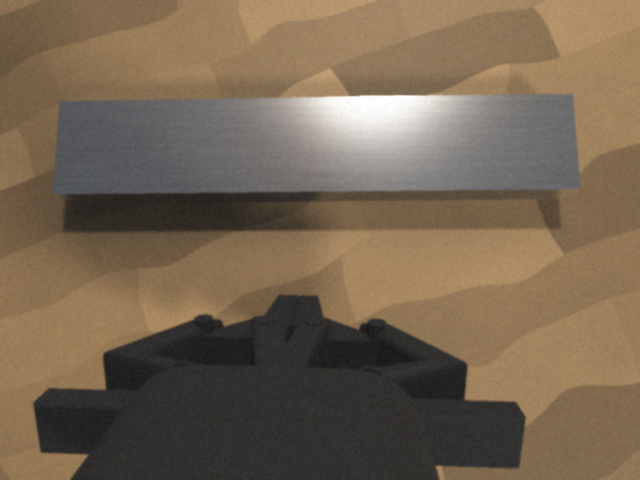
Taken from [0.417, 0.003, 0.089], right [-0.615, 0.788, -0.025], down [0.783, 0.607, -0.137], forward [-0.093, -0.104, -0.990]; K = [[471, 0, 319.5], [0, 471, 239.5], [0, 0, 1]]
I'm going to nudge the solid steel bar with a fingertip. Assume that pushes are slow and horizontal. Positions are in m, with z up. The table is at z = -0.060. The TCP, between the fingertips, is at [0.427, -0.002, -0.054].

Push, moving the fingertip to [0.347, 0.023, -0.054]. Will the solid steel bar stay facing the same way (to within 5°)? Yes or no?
No
